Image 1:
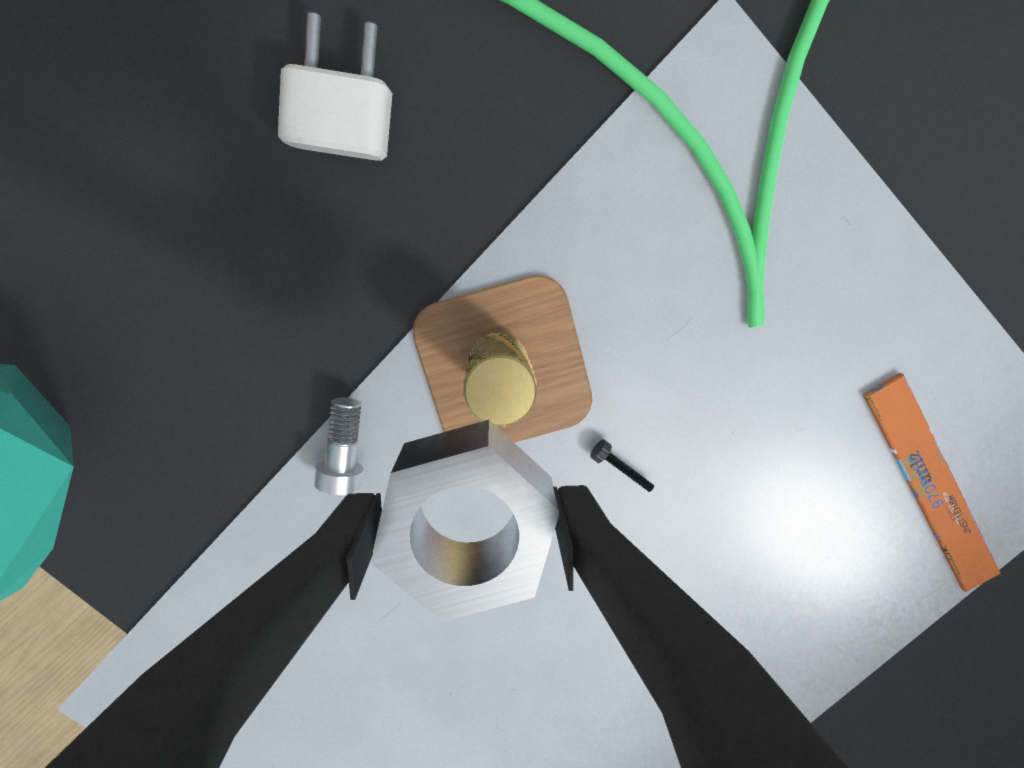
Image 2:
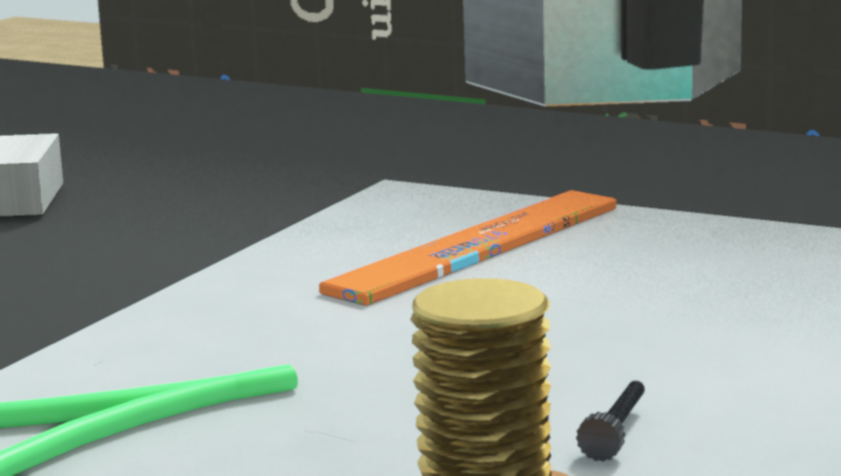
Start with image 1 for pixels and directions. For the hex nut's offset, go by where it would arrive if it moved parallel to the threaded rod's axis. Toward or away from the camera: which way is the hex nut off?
Away from the camera
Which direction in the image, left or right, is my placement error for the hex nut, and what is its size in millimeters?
Left, 8.3 mm
